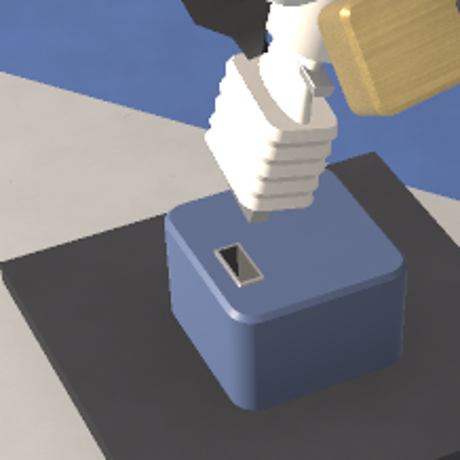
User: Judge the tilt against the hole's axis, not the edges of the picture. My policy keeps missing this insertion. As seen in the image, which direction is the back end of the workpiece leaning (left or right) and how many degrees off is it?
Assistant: Right, 16 degrees

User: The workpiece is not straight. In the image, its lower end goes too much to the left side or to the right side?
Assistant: left

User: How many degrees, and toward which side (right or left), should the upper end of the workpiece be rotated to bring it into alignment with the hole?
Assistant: 16° to the left

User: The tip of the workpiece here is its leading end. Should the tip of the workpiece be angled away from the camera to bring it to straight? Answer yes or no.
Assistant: no

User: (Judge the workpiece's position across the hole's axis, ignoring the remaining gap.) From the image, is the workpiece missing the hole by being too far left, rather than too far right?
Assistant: No

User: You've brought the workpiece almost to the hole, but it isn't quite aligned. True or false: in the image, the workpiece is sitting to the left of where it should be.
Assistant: False

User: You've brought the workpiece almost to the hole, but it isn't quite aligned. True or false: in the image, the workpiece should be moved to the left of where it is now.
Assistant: True

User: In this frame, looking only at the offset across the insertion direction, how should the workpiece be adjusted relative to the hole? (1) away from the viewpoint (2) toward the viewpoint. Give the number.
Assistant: 1

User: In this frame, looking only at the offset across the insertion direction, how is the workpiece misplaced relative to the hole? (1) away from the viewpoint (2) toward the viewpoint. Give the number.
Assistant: 2

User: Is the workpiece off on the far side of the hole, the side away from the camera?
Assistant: No
